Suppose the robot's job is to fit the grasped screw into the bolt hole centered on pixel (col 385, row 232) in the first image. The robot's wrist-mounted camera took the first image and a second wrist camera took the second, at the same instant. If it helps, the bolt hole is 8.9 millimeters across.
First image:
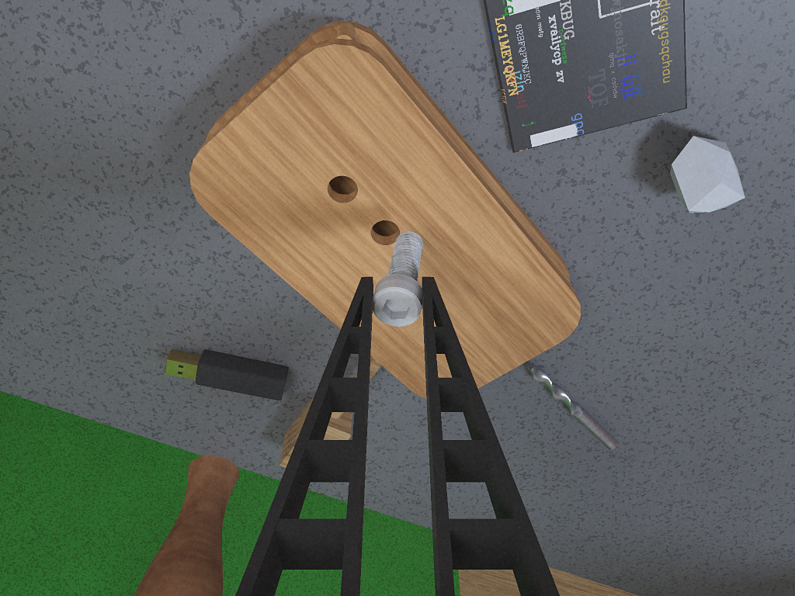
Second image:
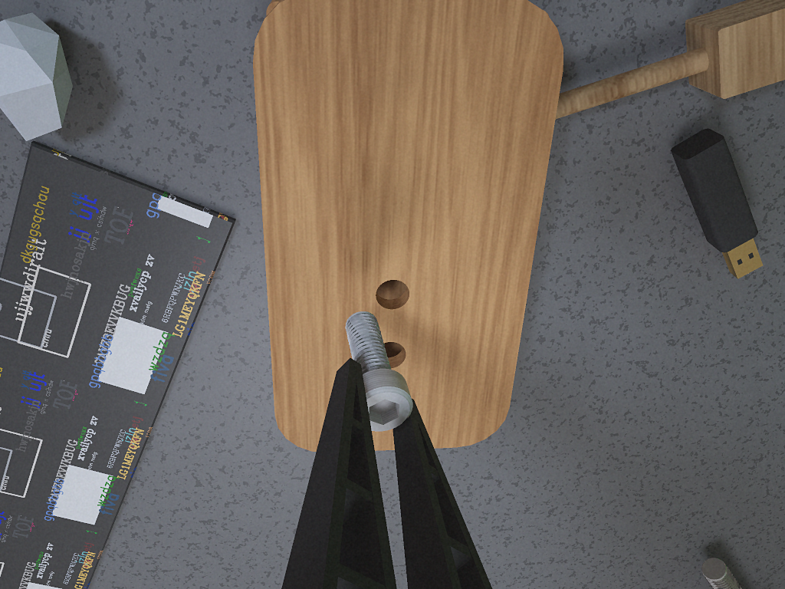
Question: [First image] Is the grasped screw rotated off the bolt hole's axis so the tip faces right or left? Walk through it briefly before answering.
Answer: Tip at [409, 242]
30 mm back along its center line: [396, 307]
If it were straight, that would be at [411, 308]
The difference has a component of 15.0 px left
At about 4.05 px/mm, that's 15.0 / 4.05 = 3.7 mm
Its rear end leans asin(3.7 / 30) = 7° that way, so its tip points right
Answer: right
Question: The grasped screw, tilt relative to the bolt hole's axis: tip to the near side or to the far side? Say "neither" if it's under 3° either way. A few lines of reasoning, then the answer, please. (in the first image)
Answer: If it were straight, the grasped screw would be seen about 32° from end-on
It's seen about 33° from end-on
Its rear end leans 33 - 32 = 1° to the far side, so its tip points to the near side
Answer: neither
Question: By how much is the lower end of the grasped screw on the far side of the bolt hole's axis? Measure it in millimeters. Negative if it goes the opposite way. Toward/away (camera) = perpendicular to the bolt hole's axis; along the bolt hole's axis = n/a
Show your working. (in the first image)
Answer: The first image: tip at [409, 242], bolt hole at [385, 232]
The second image: tip at [361, 323], bolt hole at [392, 294]
Let g be the gap along the axis, d the offset away from the first image's camera, and s the offset to the right in the first image
s ≈ 7.1 mm
In the first image it looks 2.6 mm out along the axis: 0.52 g + 0.85 d - 0.03 s = 2.6
In the second image it looks 5.4 mm out along the axis: 0.5 g - 0.53 d - 0.68 s = 5.4
Solving: g = 14.5 mm, d = -5.6 mm
Answer: -5.6
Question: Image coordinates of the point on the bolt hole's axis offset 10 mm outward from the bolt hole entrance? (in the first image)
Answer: [384, 250]
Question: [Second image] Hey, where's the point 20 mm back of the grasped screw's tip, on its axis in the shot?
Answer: [375, 378]
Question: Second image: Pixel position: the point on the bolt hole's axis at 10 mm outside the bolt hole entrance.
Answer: [396, 314]
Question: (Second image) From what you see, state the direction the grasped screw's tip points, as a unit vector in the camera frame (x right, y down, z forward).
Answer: [-0.19, -0.55, 0.81]
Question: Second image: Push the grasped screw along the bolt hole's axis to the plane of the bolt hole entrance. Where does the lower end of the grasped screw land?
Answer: [358, 294]
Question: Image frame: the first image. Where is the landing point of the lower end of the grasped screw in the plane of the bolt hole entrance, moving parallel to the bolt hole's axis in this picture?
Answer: [408, 217]
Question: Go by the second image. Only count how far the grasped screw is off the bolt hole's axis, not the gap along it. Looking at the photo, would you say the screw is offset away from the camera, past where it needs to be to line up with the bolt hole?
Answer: No
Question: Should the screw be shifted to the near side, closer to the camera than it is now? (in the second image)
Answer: No
